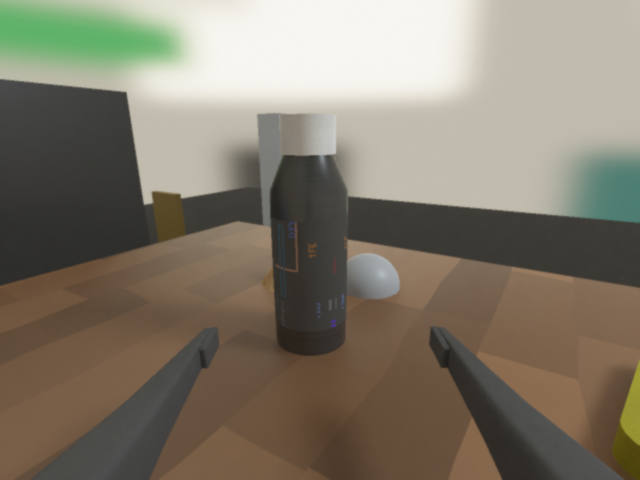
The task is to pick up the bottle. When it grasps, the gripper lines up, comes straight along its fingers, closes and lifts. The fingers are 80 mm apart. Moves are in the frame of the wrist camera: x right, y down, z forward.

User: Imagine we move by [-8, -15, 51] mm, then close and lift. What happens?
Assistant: It slips out as the fingers close.

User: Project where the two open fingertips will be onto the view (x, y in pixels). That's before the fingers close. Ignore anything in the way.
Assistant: [232, 281] and [383, 280]

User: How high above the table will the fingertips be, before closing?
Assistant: 41 mm
